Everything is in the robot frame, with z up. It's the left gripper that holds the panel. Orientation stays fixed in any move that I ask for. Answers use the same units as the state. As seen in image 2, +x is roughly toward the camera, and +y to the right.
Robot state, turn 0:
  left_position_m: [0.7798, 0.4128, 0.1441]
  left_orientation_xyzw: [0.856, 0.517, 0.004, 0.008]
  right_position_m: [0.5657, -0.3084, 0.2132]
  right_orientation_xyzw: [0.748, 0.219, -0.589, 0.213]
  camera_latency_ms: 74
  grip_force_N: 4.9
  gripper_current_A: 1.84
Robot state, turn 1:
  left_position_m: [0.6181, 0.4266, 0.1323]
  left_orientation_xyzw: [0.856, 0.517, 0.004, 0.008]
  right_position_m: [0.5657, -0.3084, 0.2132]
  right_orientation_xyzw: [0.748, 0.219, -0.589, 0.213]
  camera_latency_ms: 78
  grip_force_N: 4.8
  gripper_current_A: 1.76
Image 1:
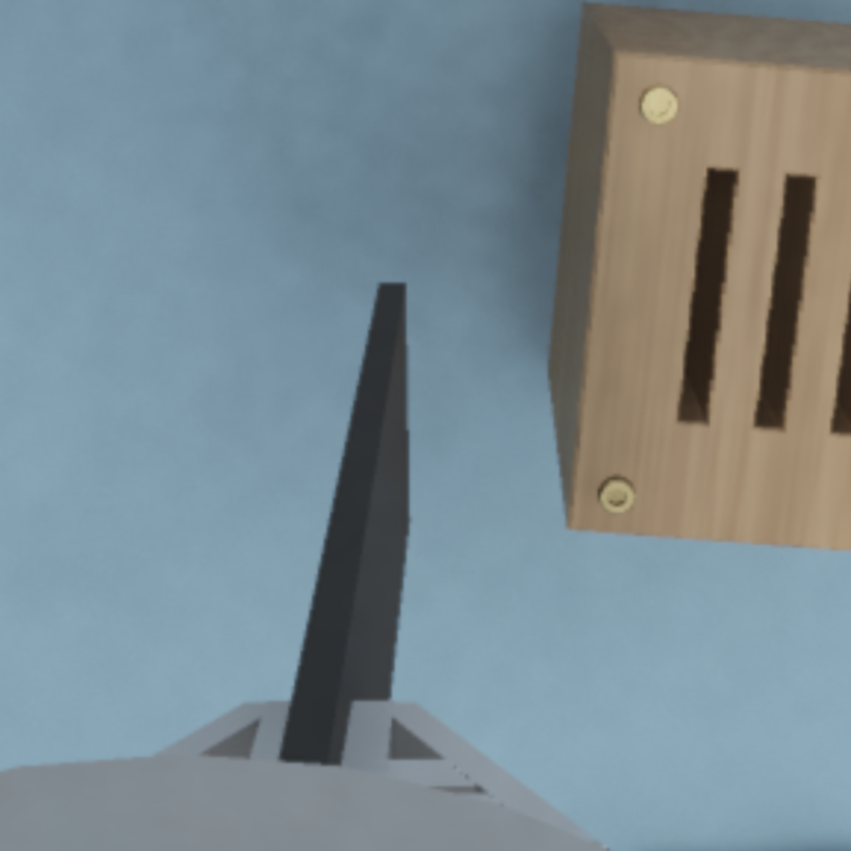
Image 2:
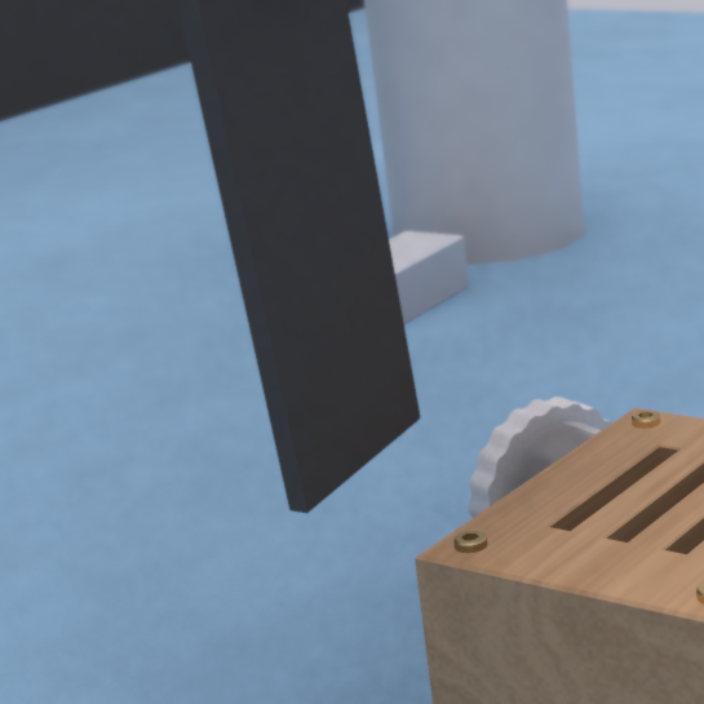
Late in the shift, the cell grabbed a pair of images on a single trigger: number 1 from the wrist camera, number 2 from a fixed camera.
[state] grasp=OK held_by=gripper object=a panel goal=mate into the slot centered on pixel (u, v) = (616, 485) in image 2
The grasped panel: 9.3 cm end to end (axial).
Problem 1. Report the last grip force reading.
4.8 N
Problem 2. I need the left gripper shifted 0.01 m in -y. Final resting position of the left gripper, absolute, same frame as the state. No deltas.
[0.6181, 0.4166, 0.1323]
